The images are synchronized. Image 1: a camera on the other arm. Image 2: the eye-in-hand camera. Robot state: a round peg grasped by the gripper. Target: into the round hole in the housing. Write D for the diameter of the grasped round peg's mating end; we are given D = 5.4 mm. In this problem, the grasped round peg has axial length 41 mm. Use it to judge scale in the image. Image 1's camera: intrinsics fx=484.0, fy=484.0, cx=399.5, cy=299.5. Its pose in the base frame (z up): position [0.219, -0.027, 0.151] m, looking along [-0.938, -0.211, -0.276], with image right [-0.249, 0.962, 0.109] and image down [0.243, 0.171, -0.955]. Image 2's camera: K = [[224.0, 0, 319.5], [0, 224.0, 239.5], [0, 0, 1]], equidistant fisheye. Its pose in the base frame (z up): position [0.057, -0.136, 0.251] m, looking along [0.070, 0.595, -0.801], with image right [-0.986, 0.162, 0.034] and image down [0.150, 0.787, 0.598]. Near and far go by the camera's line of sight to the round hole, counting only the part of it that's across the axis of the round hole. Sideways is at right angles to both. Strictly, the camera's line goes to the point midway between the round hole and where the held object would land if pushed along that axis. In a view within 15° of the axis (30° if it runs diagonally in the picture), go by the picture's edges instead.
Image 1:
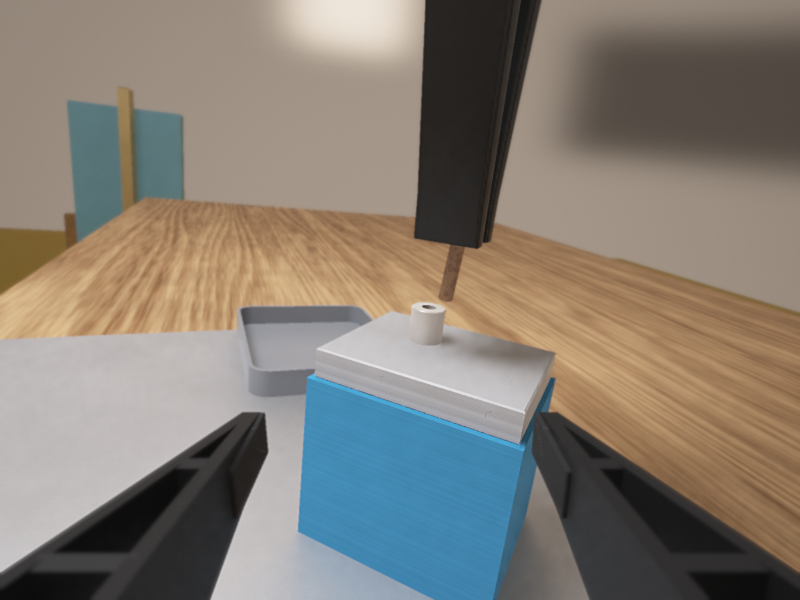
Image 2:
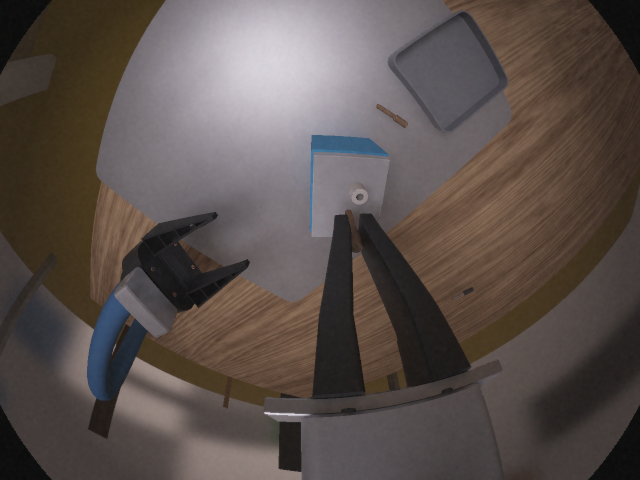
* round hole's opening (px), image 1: (429, 307)
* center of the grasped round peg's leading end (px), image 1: (445, 300)
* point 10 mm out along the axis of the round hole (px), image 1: (432, 283)
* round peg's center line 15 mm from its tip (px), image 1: (453, 261)
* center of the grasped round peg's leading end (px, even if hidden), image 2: (348, 211)
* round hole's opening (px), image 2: (359, 197)
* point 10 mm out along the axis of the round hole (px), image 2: (362, 203)
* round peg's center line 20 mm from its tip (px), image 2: (352, 228)
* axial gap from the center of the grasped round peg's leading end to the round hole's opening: 7.1 mm
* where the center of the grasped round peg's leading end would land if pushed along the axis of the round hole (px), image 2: (347, 207)
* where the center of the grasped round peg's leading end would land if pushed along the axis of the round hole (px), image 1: (442, 318)

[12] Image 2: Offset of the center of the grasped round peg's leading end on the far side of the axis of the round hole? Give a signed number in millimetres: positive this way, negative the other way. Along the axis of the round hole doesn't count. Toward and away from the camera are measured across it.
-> 4.9

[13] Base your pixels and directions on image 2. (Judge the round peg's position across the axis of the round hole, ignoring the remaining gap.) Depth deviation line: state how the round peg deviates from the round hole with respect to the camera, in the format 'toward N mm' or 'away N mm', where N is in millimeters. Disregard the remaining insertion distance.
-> away 4.9 mm

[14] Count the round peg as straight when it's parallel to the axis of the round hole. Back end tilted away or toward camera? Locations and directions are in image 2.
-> away

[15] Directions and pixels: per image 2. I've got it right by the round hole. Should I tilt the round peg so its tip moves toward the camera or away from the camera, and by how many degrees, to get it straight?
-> Tip away from the camera, 5°

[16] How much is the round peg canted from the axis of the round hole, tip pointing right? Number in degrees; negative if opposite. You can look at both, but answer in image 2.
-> 1
